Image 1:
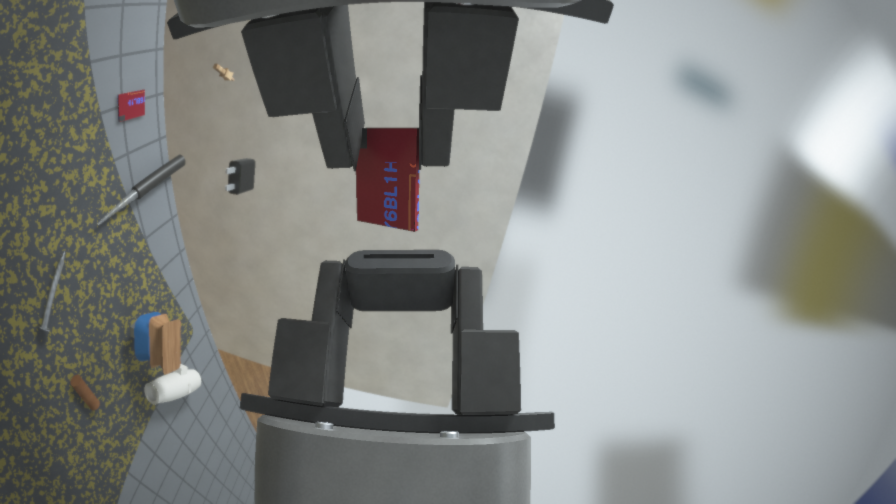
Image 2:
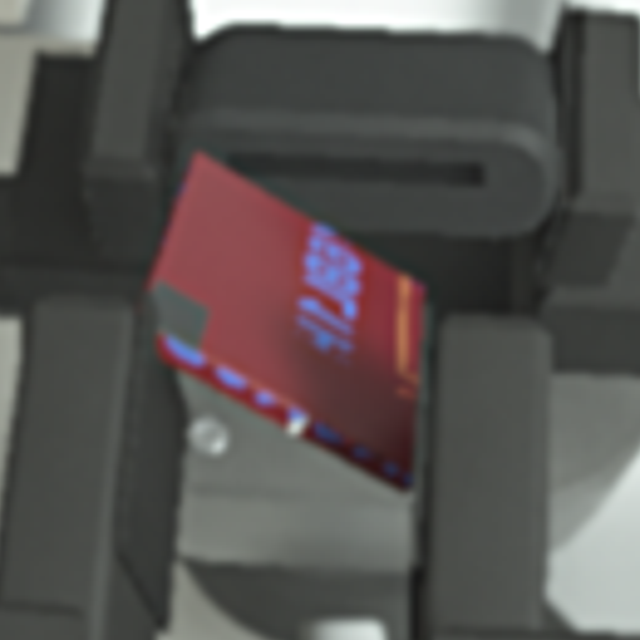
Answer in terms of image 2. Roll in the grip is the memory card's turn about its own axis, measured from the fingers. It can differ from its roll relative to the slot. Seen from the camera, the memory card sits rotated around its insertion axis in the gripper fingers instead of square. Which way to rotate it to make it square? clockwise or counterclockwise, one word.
counterclockwise
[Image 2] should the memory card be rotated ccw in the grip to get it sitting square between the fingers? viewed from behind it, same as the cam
yes
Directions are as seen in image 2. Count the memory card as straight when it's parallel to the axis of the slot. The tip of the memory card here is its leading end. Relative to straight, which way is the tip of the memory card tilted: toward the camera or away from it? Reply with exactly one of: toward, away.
away
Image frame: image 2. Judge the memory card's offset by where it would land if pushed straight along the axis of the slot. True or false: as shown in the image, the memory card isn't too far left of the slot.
False
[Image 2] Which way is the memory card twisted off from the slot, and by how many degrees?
Clockwise, 32°
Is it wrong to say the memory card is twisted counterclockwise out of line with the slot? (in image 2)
Yes
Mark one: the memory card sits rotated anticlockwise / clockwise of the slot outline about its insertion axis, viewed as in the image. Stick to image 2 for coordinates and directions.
clockwise
